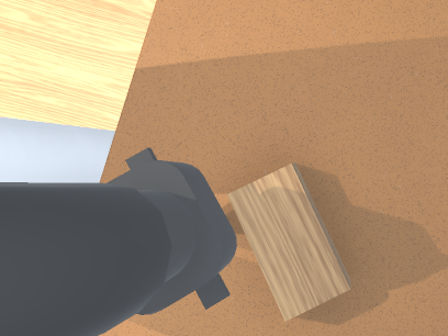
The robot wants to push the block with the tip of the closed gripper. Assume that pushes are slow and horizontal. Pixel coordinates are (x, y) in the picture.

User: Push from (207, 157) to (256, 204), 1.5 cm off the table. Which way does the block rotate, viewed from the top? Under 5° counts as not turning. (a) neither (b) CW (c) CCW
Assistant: a
